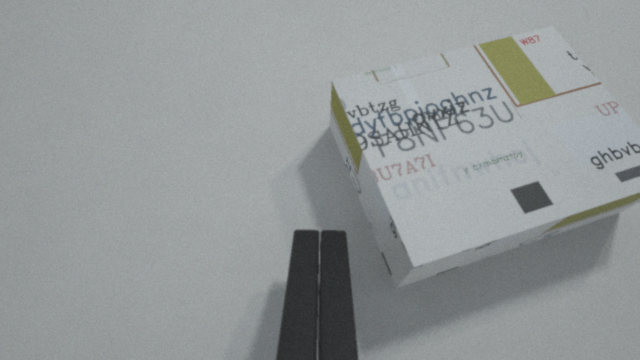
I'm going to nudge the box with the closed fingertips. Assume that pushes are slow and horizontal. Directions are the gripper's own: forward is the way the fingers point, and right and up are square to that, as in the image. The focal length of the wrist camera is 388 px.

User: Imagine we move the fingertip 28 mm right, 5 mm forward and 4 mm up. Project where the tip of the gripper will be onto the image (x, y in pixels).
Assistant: (425, 225)

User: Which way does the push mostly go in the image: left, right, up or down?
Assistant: right

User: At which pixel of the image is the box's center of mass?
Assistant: (479, 148)

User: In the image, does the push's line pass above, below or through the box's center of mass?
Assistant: Below it

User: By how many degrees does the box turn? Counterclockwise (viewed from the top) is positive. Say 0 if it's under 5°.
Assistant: 12
